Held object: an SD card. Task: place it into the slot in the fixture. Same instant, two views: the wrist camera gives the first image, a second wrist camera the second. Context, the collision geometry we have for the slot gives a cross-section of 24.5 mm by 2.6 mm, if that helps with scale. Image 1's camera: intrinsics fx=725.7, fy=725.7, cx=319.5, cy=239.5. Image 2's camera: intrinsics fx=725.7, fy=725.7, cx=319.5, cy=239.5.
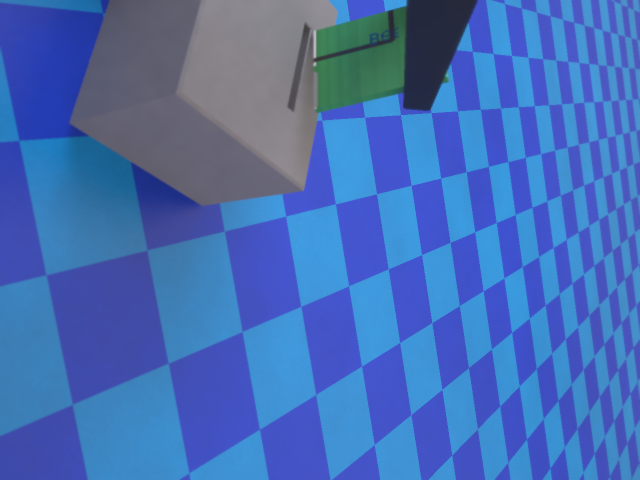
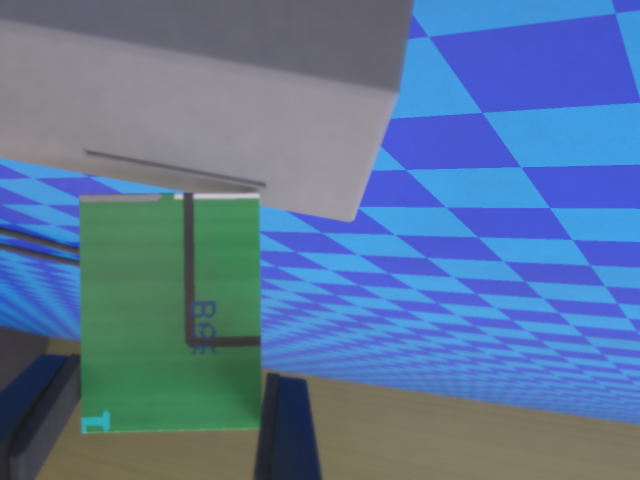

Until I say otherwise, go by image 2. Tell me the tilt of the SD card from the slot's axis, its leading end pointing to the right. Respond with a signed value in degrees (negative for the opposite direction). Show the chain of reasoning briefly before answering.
Leading end at (170, 193)
30 mm back along its center line: (173, 414)
If it were straight, that would be at (117, 417)
The difference has a component of 55.1 px to the right
At about 7.76 px/mm, that's 55.1 / 7.76 = 7.1 mm
Its back end leans asin(7.1 / 30) = 14° that way, so its leading end points to the left
=> -14
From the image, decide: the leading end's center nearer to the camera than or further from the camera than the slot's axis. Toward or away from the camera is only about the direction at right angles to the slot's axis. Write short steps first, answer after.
Image 2: leading end at (170, 193), slot at (173, 169)
Image 1: leading end at (314, 71), slot at (300, 66)
Let g be the gap along the axis, d the offset away from image 2's camera, and s the offset to the right in image 2
s ≈ 0.3 mm
In image 2 it looks 3.3 mm out along the axis: 0.96 g + 0.28 d = 3.3
In image 1 it looks 1.9 mm across the axis (down is positive): 0.81 d - 0.58 s = 1.9
Solving: g = 2.7 mm, d = 2.6 mm
=> Further
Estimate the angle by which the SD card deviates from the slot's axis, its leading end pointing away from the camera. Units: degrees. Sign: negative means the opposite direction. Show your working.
If it were straight, the SD card would be seen about 75° from end-on
It's seen about 86° from end-on
Its back end leans 86 - 75 = 11° further from the camera, so its leading end points nearer to the camera
=> -11
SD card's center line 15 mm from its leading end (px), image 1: (373, 56)
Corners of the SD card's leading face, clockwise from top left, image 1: (313, 31), (316, 36), (316, 113), (313, 108)
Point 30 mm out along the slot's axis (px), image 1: (408, 37)
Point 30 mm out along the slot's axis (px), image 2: (120, 396)
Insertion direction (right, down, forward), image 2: [0.17, -0.96, 0.23]
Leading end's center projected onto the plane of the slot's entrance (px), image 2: (175, 175)
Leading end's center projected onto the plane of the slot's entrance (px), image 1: (305, 73)
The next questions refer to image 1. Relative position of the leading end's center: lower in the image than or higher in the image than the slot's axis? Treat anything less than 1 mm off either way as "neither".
Lower
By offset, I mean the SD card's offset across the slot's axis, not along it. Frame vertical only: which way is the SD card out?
Toward the bottom
